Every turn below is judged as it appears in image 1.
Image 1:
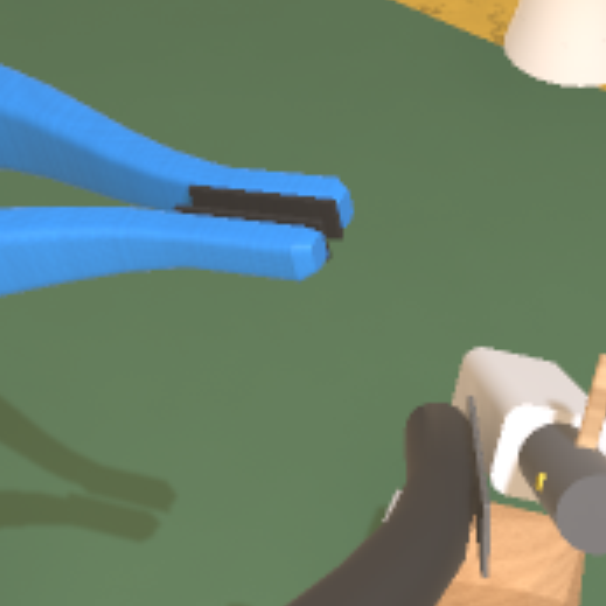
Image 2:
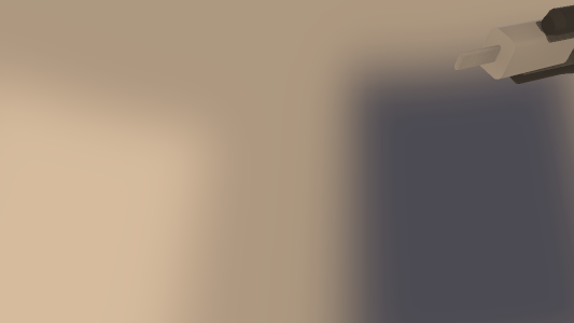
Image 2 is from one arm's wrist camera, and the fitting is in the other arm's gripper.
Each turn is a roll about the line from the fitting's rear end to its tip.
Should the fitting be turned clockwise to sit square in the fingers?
no
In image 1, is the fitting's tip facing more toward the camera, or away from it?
away
